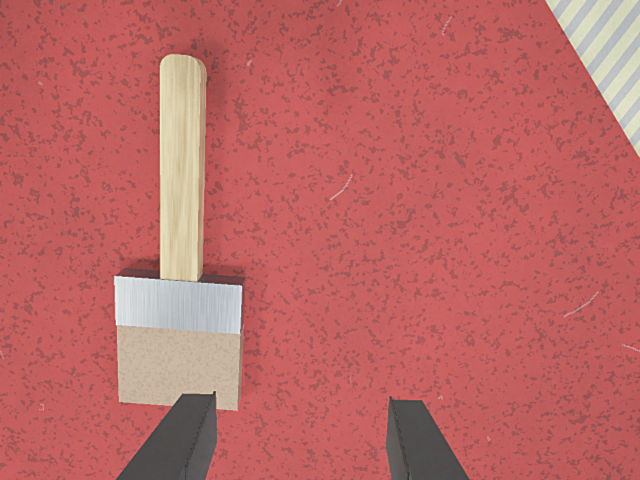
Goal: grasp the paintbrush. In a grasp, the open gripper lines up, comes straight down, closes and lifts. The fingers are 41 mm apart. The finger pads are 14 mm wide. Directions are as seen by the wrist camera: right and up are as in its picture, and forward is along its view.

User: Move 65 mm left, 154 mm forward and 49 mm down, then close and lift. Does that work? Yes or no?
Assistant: No

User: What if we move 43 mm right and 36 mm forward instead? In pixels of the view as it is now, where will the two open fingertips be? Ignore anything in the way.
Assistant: (379, 376) and (511, 380)

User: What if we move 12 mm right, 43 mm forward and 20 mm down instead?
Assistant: (279, 433) and (405, 437)
